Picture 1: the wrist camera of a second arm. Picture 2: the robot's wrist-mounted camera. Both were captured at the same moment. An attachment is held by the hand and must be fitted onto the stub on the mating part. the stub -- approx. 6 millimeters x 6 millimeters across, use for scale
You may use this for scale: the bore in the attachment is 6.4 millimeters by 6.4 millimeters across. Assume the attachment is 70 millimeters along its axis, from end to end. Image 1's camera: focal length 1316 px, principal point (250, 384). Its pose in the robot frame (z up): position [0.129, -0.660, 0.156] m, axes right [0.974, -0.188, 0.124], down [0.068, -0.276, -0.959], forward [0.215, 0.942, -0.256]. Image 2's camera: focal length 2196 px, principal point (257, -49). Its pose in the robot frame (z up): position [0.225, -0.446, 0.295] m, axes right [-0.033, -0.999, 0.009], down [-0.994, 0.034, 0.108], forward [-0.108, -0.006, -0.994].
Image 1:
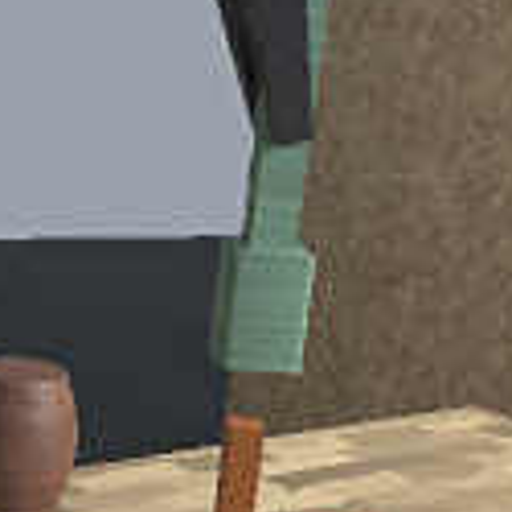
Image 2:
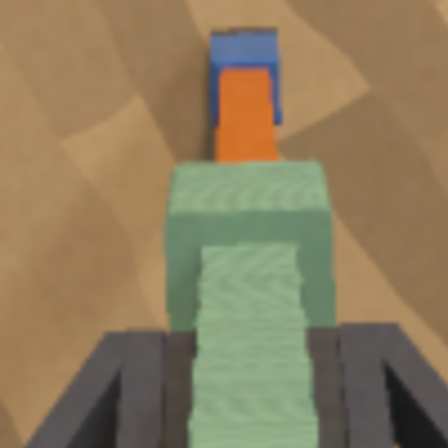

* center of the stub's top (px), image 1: (245, 423)
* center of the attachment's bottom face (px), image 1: (253, 361)
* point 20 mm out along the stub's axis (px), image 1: (259, 310)
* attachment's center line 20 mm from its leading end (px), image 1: (268, 246)
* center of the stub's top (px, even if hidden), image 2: (248, 209)
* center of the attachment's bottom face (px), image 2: (249, 236)
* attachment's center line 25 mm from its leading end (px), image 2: (251, 311)
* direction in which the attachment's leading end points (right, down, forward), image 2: [-0.01, -0.11, 0.99]
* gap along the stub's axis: 11.0 mm
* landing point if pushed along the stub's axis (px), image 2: (248, 209)
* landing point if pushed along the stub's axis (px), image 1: (245, 423)
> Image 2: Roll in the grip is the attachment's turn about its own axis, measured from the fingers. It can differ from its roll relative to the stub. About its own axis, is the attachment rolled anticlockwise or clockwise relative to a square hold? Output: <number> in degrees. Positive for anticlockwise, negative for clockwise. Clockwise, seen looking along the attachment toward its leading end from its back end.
0
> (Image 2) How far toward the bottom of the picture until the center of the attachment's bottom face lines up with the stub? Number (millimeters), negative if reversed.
0.0
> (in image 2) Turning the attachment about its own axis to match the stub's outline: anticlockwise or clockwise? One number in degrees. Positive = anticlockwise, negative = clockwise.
0
